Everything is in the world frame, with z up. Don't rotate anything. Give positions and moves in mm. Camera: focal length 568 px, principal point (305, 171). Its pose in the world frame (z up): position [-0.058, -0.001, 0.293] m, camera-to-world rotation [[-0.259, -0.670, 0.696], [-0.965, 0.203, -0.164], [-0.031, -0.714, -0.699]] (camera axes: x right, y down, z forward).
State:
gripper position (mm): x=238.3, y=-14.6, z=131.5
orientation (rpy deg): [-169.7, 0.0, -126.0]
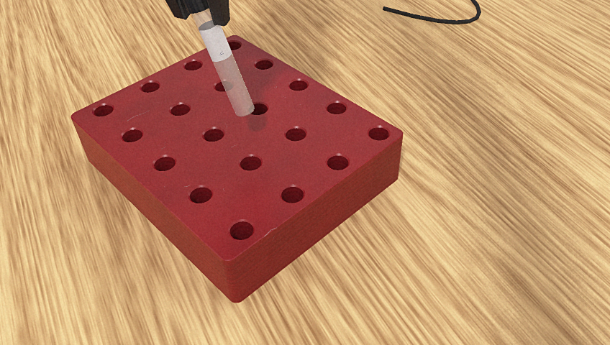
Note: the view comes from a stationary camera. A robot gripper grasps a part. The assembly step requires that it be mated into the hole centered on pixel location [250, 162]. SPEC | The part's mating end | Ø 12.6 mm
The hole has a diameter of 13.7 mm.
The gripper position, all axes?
x=238.3, y=-14.6, z=131.5
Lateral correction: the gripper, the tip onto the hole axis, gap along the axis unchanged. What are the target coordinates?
x=222.1, y=-11.8, z=131.5
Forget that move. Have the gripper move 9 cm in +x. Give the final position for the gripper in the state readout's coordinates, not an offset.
x=328.3, y=-14.6, z=131.5
